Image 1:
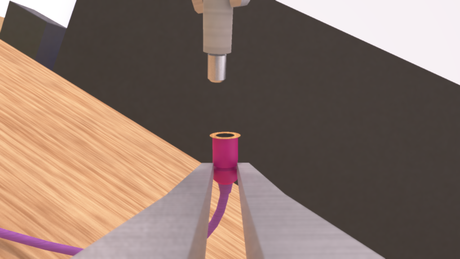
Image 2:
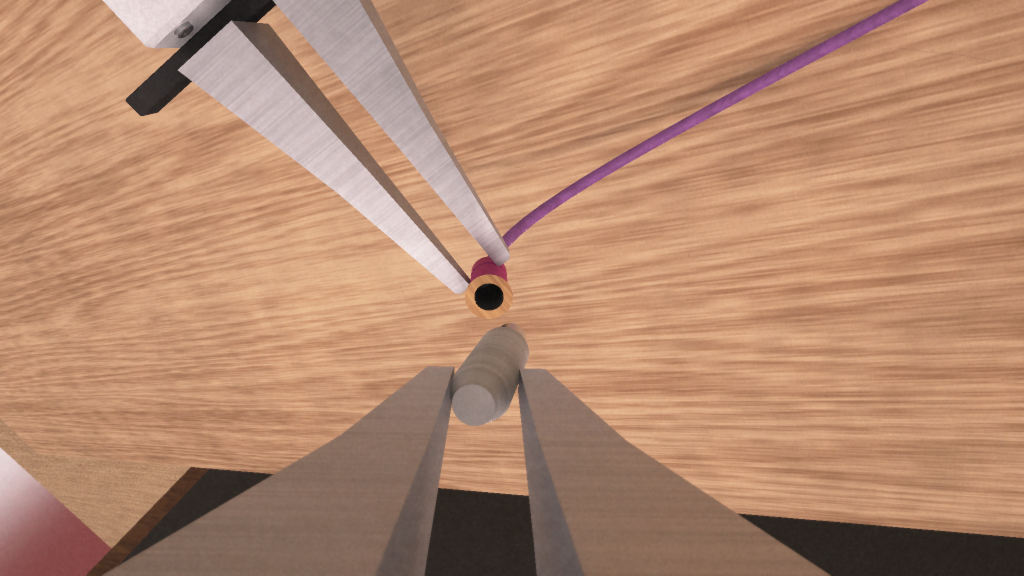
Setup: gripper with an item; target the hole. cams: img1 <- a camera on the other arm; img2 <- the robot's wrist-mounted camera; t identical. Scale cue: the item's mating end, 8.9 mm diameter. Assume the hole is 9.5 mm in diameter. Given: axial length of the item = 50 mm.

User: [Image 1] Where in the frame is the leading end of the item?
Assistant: (216, 80)
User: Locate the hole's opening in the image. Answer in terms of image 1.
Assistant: (225, 135)
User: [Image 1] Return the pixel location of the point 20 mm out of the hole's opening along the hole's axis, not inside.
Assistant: (224, 94)
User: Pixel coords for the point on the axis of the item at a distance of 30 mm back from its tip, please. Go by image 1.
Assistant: (217, 13)
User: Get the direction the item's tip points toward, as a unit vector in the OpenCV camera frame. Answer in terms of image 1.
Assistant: [-0.04, 0.89, 0.46]
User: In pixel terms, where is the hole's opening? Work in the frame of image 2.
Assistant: (489, 297)
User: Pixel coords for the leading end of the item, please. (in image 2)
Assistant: (511, 337)
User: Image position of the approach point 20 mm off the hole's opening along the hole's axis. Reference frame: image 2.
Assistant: (489, 322)
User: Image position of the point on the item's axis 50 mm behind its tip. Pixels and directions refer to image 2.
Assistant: (473, 404)
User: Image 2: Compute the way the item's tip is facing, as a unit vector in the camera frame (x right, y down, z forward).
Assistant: [0.15, -0.20, 0.97]
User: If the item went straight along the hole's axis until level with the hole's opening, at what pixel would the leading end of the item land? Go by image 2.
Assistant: (508, 301)
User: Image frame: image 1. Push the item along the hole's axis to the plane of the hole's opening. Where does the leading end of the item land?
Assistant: (217, 133)
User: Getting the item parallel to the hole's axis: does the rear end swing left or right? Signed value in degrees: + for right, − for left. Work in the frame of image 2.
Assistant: 10
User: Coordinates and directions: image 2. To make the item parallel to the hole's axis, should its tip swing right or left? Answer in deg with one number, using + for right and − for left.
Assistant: -10
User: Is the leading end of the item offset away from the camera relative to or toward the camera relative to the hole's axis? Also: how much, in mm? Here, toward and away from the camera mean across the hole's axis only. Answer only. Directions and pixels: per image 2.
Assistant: Away, 1.8 mm
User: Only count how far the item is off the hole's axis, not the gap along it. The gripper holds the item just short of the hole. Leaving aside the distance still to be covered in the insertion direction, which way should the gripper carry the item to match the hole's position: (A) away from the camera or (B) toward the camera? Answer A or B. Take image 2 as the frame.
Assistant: B
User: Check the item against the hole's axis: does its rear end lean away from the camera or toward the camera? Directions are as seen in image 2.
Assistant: Toward
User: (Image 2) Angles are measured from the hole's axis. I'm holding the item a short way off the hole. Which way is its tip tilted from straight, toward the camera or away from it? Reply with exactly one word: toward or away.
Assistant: away
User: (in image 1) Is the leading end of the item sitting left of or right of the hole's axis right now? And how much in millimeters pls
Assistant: Left, 4.0 mm
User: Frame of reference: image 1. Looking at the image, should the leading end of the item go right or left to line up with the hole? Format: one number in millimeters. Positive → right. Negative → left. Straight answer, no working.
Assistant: 4.0
